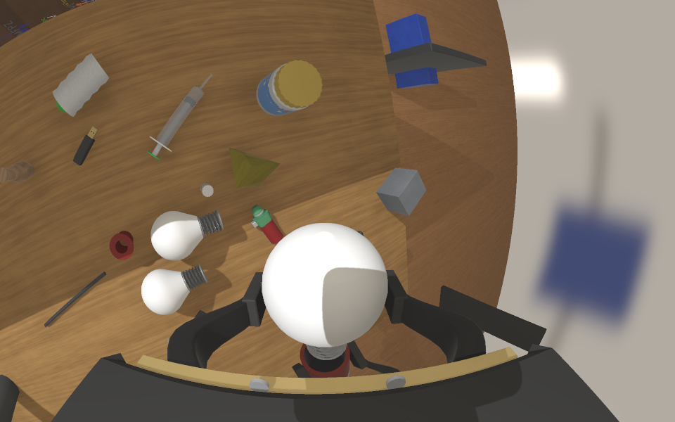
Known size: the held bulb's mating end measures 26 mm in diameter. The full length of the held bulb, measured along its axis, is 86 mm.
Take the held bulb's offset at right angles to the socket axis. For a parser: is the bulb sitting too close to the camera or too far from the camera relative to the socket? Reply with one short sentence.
It is too far from the camera.

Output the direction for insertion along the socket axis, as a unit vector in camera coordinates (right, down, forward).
[0.04, 0.83, 0.56]

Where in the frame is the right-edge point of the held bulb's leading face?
(344, 340)

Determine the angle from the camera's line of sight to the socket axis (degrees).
25°

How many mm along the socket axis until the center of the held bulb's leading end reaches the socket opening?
10.7 mm

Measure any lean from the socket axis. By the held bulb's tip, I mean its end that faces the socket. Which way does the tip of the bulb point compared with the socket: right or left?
Left

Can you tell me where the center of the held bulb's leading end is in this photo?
(326, 342)

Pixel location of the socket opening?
(324, 353)

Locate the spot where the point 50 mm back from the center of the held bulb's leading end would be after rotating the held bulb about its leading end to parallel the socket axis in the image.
(320, 295)

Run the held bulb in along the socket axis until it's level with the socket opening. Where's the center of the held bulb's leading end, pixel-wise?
(327, 349)

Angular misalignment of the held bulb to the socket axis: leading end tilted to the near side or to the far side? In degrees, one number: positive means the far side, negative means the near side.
1

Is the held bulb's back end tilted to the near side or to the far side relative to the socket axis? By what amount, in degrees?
near side, 1°

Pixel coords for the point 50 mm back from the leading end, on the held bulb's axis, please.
(325, 296)
